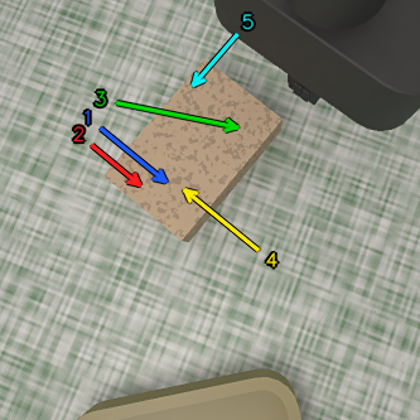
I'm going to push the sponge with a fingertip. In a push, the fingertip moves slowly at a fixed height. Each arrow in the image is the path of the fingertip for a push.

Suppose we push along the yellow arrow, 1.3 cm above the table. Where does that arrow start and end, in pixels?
From [257, 249] to [185, 190]

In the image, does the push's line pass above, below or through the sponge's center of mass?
Below it

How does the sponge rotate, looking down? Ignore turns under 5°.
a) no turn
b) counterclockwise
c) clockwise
c
